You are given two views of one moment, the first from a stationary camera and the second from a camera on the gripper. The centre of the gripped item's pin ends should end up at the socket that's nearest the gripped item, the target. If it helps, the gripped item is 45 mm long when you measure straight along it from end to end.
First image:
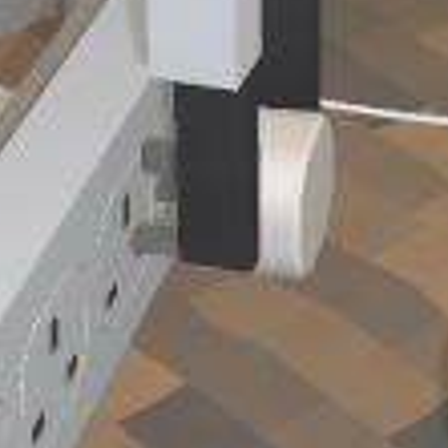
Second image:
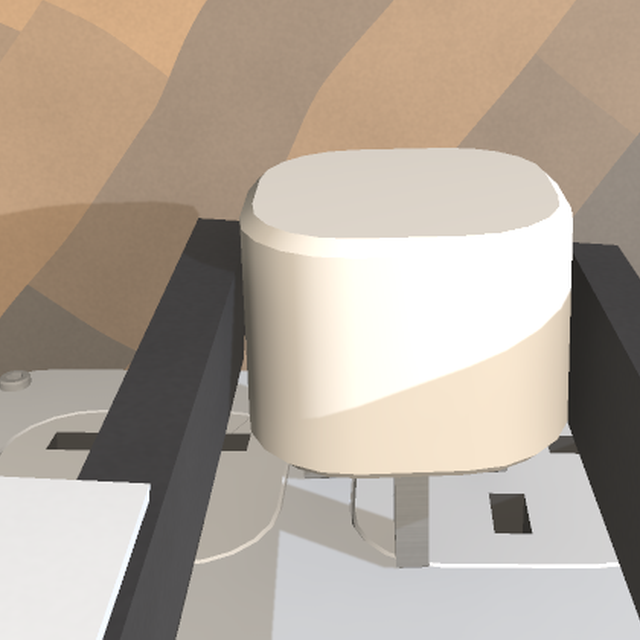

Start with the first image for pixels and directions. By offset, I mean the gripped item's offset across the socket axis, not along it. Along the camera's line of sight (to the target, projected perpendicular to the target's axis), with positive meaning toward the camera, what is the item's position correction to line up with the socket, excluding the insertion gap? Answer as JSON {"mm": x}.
{"mm": 7}
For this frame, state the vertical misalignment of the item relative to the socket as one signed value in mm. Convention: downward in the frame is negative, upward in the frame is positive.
+14 mm
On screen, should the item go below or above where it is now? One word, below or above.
below
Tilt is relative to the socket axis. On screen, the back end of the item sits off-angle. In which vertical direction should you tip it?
Down
